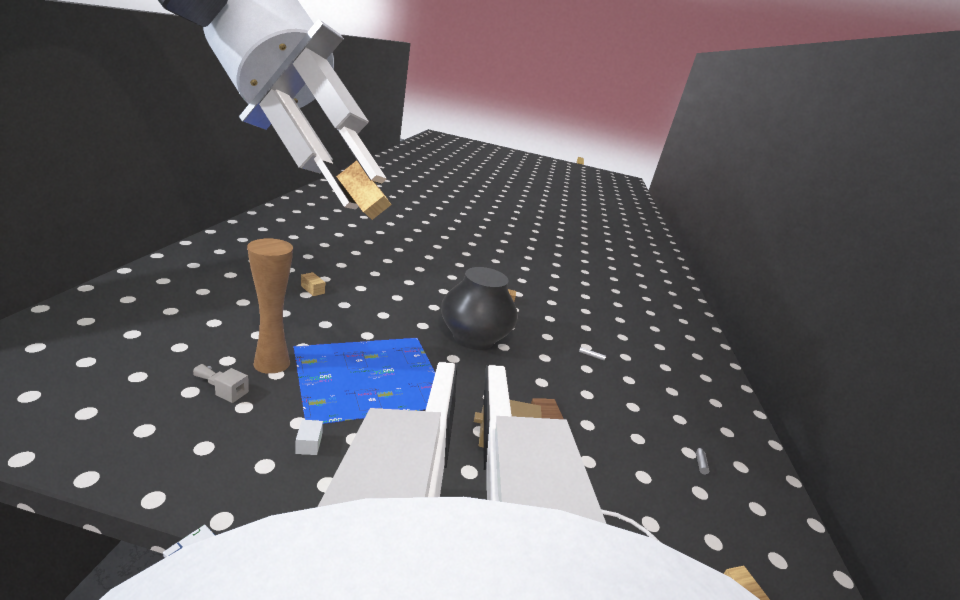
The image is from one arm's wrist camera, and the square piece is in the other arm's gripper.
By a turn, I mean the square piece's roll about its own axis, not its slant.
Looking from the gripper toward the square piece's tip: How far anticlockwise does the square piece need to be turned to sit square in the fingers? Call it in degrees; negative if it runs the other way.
-19

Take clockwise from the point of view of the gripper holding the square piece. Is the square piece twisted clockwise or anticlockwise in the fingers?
Anticlockwise

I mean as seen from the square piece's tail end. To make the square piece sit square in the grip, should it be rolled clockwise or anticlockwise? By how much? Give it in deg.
19° clockwise
